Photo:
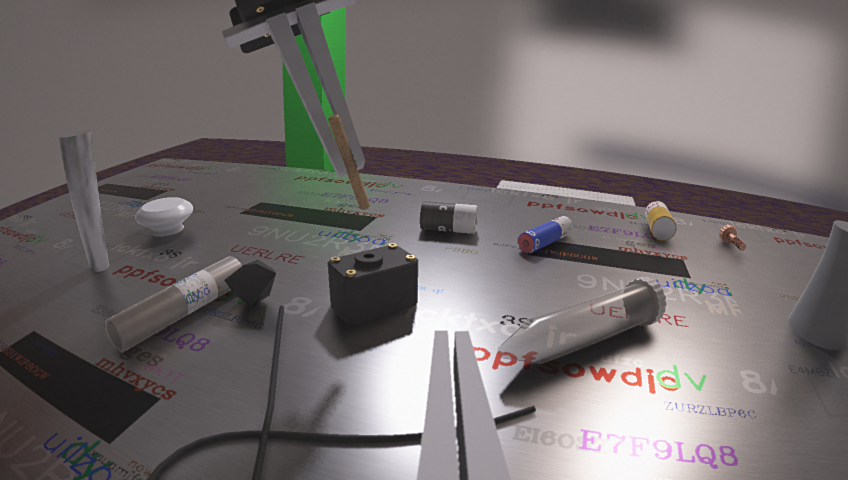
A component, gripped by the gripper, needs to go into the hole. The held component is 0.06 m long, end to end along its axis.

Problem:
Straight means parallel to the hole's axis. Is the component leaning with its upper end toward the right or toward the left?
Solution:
Its upper end is leaning toward the left.
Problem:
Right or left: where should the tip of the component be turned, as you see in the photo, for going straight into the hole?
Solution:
left
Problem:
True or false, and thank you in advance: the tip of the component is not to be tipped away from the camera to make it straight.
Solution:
True
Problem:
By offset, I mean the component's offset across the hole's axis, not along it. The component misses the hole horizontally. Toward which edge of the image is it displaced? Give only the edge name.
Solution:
left
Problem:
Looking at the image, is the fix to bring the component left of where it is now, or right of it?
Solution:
The fix is to bring it right.
